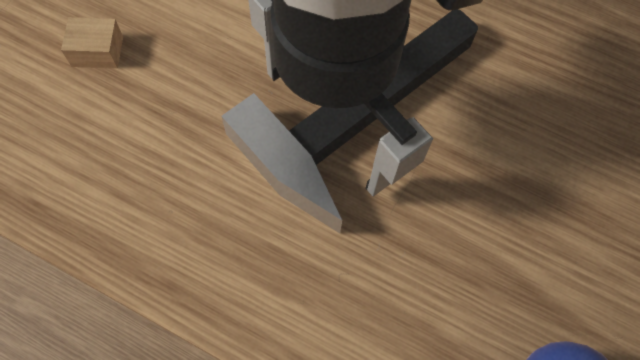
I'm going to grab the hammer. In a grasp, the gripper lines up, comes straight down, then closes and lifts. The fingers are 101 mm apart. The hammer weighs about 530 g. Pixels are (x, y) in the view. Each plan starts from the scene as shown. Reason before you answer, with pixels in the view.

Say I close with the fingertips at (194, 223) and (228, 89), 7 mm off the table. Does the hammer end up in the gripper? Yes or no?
Way in: clear.
The fingers overlap it by 20 mm from their tips.
They only catch its edge, so the first finger pushes it aside.
Answer: No

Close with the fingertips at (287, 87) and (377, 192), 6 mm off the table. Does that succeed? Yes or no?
Way in: clear.
The fingers overlap it by 15 mm from their tips.
Width at the pads: 25 mm
Once gripped, the pads press on it head-on.
Weight: about 530 g
Center of mass: (289, 150), 30 mm horizontally from the middle of where it's gripped
The pads can hold that.
Answer: Yes

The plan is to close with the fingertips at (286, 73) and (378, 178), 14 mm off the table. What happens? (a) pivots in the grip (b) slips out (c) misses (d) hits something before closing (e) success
Way in: clear.
The fingers overlap it by 6 mm from their tips.
Width at the pads: 25 mm
Once gripped, the pads press on it head-on.
Weight: about 530 g
Center of mass: (289, 150), 34 mm horizontally from the middle of where it's gripped
The pads can hold that.
Answer: e
